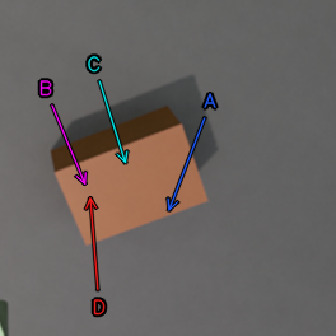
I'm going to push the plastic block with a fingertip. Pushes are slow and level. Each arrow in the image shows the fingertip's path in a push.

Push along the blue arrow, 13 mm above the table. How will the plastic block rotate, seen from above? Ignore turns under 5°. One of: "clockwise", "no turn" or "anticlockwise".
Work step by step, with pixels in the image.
The push goes from (204, 117) to (169, 209).
In the image, it goes mostly down.
The center of mass is at (127, 175).
The push's line passes right of the center of mass.
Pushing down, right of the center of mass, turns it clockwise.
Answer: clockwise
